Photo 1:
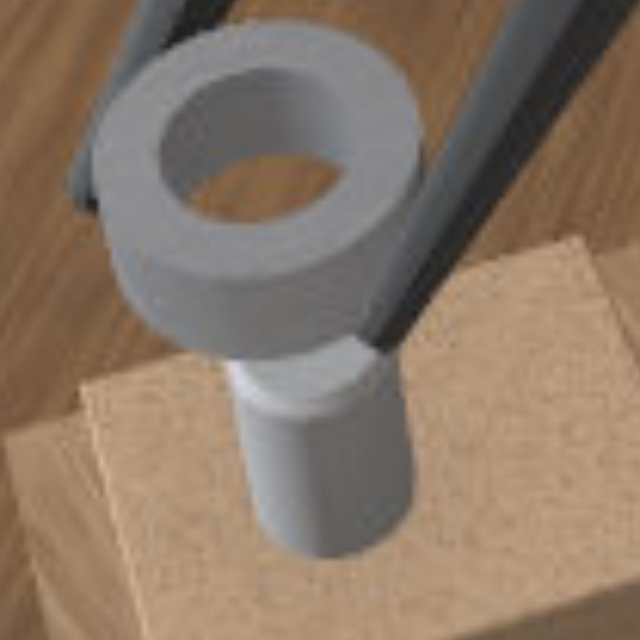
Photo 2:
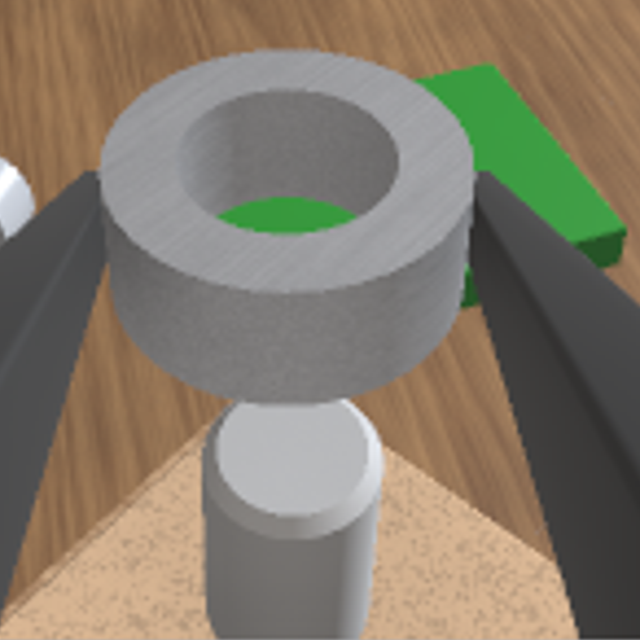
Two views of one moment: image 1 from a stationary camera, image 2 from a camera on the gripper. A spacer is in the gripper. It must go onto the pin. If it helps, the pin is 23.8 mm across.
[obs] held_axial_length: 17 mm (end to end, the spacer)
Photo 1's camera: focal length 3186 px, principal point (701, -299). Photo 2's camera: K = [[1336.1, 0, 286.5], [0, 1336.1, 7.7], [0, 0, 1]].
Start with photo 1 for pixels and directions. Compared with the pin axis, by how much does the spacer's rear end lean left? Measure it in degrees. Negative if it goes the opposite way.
1

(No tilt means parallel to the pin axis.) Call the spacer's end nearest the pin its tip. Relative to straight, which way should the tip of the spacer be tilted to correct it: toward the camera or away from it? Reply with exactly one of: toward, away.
toward

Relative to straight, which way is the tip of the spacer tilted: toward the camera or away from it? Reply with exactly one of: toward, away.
away

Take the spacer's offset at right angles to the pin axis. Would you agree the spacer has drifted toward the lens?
Yes

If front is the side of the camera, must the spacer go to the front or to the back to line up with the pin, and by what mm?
To the back, 4 mm.
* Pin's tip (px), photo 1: (309, 339)
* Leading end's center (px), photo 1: (273, 229)
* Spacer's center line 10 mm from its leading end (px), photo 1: (263, 180)
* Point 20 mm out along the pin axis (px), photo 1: (292, 243)
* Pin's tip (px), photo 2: (292, 447)
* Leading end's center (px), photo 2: (287, 267)
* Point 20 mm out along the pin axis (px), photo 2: (296, 344)
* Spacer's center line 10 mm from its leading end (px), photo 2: (287, 205)
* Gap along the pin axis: 28 mm
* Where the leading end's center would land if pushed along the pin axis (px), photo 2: (282, 418)
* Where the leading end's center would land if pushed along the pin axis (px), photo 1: (297, 366)
